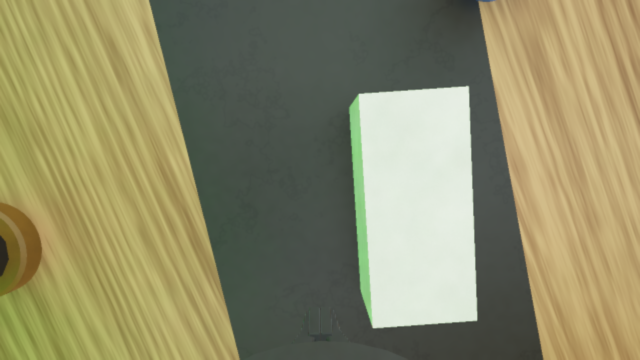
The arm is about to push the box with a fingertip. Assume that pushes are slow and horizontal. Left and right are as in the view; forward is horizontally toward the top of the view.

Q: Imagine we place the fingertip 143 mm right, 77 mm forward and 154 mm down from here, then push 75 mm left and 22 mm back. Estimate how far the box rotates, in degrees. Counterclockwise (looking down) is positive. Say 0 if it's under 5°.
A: 27
